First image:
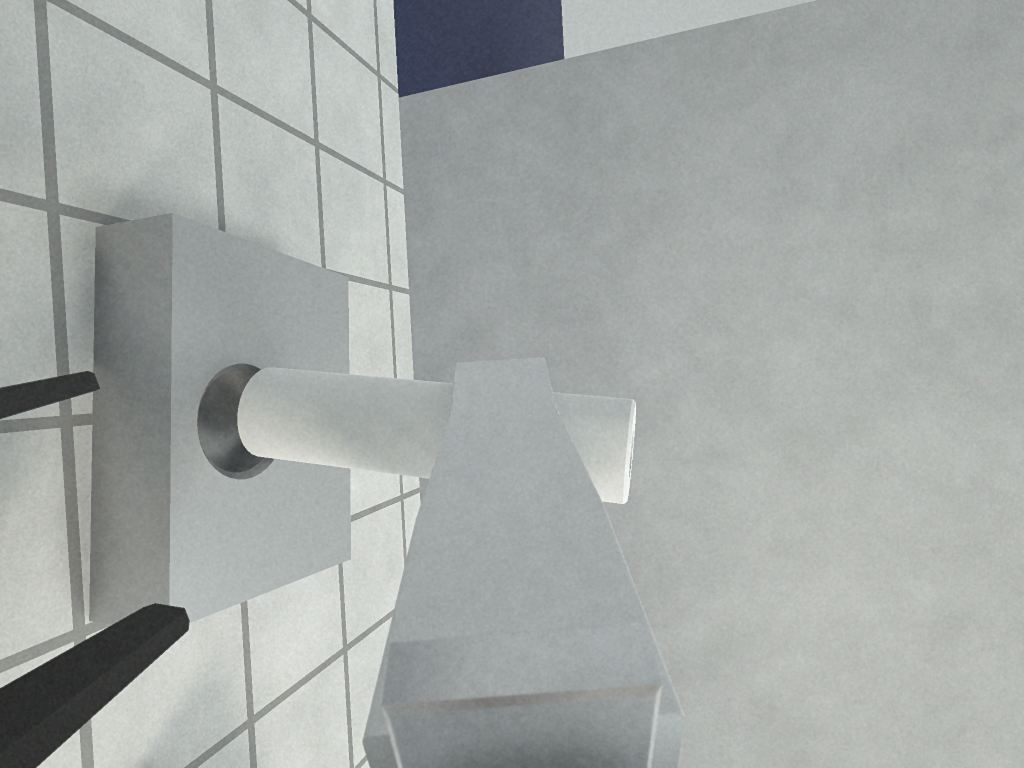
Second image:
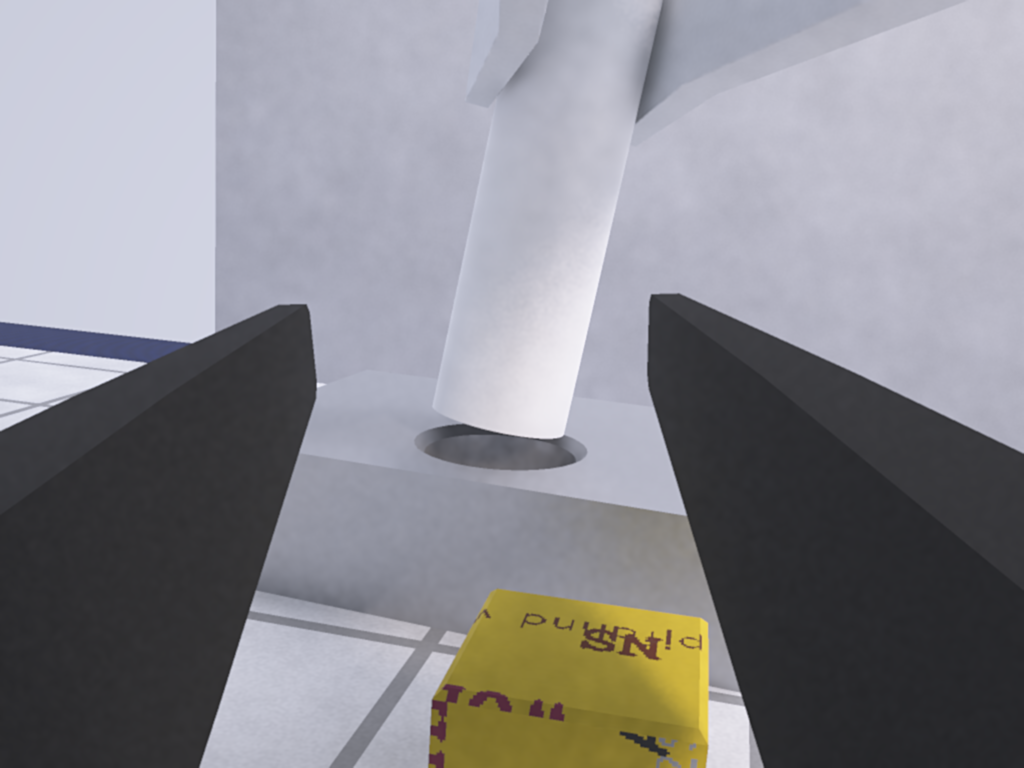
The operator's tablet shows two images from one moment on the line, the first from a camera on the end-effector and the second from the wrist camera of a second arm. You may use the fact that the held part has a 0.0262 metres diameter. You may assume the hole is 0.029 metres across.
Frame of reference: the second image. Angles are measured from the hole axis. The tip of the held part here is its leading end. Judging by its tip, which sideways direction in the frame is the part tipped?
Left

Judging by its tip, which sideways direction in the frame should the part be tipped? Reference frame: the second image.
Right

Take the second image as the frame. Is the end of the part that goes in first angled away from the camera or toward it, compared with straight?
toward

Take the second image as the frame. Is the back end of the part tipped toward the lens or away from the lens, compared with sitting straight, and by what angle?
Away from the lens, 3°

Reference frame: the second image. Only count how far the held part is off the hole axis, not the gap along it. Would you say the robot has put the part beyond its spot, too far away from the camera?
Yes

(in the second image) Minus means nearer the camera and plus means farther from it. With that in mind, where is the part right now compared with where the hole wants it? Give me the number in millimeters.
+6 mm

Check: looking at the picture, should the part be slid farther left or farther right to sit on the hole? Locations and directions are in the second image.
Farther right

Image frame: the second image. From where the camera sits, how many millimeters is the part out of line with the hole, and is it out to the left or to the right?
1 mm, to the left

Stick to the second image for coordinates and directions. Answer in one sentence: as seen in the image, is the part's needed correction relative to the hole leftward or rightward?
Its needed correction is rightward.
